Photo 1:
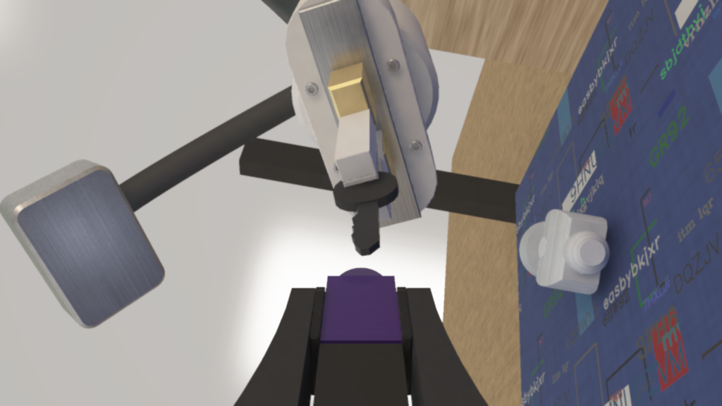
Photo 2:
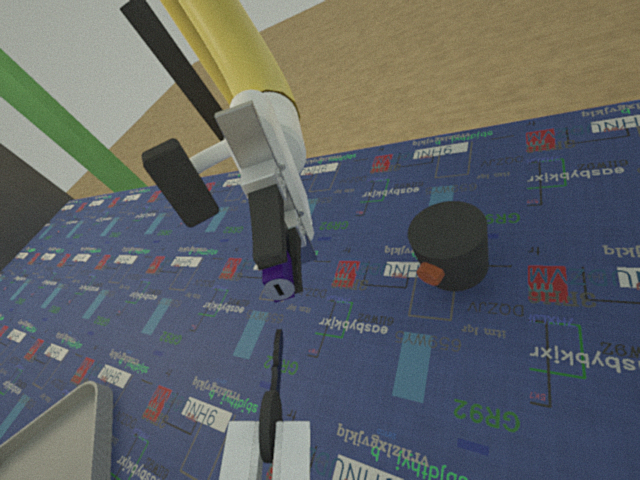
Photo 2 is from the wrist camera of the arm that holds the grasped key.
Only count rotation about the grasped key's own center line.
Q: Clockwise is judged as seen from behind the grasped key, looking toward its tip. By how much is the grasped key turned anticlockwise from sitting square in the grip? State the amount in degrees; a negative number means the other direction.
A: 7

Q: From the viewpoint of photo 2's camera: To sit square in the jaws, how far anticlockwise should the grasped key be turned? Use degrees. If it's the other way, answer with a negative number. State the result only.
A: -7

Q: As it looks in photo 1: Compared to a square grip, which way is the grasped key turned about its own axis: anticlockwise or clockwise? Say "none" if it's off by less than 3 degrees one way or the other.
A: Clockwise

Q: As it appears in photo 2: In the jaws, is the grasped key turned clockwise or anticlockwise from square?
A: Anticlockwise
